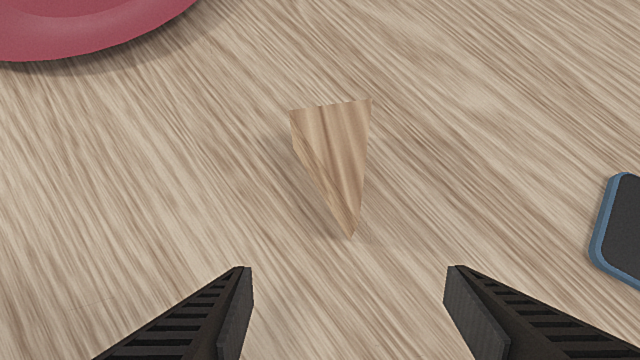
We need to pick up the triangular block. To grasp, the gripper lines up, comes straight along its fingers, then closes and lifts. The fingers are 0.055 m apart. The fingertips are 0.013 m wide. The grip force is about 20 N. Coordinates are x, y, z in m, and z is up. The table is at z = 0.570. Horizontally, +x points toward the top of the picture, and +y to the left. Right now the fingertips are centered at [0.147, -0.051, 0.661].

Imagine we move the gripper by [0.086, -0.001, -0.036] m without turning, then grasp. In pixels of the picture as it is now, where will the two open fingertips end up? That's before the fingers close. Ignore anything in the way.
[281, 108] and [391, 108]

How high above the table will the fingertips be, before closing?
0.055 m

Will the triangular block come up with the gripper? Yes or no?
No

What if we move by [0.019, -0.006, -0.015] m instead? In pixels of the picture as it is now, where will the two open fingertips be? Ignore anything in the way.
[281, 232] and [436, 231]

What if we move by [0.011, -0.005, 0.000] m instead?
[274, 247] and [456, 246]

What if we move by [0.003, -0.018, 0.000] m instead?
[317, 275] and [505, 274]

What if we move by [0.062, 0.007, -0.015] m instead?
[254, 127] and [389, 127]
